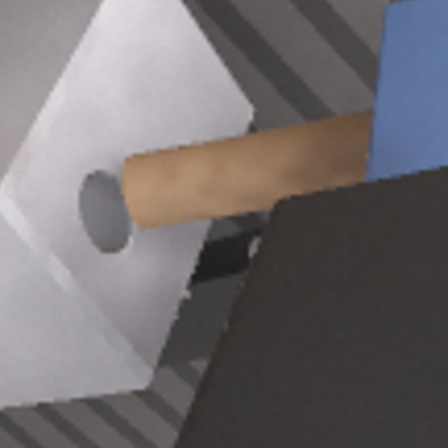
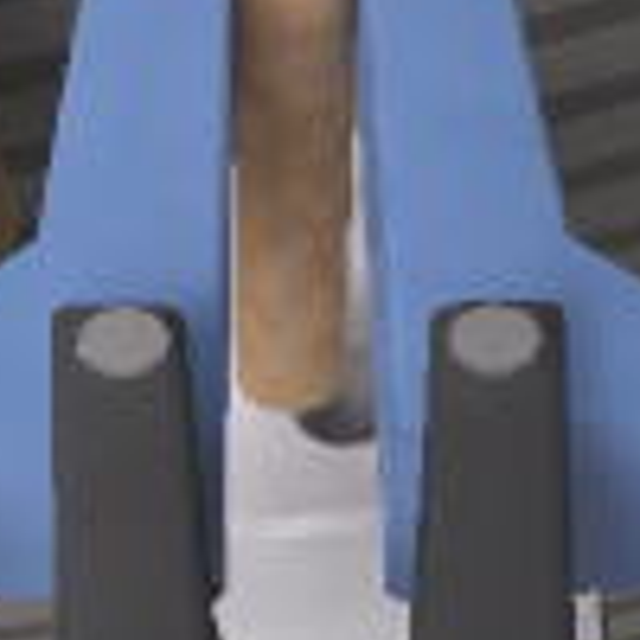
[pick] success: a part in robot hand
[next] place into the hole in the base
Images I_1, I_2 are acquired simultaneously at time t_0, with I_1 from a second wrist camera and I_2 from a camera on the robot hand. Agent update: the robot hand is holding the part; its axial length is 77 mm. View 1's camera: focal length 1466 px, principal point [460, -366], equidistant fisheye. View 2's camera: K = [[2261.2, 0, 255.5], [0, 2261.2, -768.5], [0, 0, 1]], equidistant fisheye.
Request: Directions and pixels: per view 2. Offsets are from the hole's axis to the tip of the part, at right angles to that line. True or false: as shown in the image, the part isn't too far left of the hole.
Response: False
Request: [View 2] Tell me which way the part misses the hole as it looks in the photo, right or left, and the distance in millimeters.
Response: Left, 4.2 millimeters
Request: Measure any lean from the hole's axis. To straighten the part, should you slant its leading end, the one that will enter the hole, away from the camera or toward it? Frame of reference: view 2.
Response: away
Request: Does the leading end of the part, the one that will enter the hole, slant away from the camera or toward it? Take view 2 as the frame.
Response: toward
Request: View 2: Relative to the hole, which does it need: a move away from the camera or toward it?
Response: away
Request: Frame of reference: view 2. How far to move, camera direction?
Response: 1.7 mm away from the camera.
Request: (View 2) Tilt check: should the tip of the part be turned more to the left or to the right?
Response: right
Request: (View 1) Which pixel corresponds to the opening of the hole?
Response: [107, 212]
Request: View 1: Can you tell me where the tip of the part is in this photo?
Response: [137, 191]
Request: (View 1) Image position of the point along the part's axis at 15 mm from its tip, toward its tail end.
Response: [263, 170]
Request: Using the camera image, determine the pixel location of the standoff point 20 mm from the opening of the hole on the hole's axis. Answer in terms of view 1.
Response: [249, 178]
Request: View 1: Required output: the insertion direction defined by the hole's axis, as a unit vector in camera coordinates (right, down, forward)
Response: [-0.89, 0.36, 0.27]
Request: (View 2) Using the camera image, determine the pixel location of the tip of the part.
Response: [290, 373]
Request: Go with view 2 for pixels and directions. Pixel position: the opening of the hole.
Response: [351, 394]
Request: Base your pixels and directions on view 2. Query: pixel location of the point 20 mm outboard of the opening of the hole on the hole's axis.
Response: [311, 256]
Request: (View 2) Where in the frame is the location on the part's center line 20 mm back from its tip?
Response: [292, 196]
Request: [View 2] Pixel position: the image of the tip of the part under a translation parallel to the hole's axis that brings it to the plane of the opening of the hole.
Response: [306, 425]
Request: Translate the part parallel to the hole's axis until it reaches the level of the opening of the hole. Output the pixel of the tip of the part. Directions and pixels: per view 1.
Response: [82, 204]
